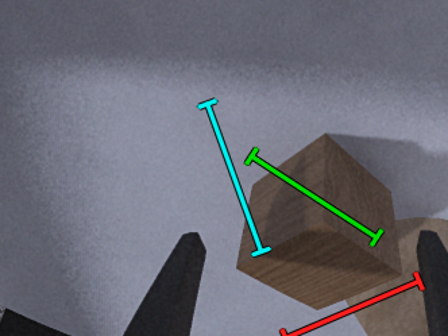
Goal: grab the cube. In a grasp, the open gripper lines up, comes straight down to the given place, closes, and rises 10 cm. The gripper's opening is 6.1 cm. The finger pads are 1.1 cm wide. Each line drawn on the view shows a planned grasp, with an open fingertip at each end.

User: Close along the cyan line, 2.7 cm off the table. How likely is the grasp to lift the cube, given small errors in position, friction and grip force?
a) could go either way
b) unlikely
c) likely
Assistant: b
